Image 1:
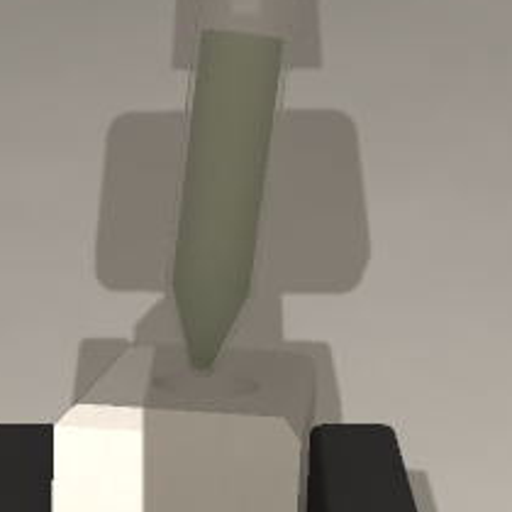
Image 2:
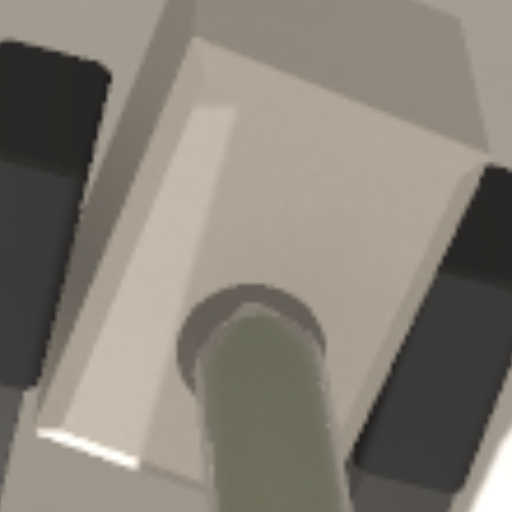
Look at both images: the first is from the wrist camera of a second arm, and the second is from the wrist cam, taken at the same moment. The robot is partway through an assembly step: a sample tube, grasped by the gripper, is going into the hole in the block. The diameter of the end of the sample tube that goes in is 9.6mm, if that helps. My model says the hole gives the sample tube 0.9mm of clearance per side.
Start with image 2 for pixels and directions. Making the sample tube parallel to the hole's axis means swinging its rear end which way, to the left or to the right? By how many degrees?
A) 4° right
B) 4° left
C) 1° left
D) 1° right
B
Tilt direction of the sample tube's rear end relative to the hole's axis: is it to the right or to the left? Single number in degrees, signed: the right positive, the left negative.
4
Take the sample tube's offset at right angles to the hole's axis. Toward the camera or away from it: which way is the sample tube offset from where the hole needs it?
Toward
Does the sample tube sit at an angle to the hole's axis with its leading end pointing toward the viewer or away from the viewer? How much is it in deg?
toward, 5°
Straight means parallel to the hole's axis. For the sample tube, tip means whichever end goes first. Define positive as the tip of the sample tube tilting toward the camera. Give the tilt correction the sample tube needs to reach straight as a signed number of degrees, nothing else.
-5
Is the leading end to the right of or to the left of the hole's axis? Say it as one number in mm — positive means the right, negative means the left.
0.1
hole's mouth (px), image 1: (206, 383)
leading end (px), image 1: (199, 374)
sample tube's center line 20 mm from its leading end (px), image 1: (223, 186)
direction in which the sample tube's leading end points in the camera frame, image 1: [-0.12, 0.94, 0.31]
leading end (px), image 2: (252, 315)
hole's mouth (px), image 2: (251, 353)
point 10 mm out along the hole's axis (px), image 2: (251, 410)
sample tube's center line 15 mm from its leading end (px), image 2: (266, 418)
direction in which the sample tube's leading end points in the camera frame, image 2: [-0.10, -0.56, 0.82]
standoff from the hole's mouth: 0.3 mm
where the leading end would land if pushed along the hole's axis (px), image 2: (252, 314)
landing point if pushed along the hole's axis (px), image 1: (199, 376)
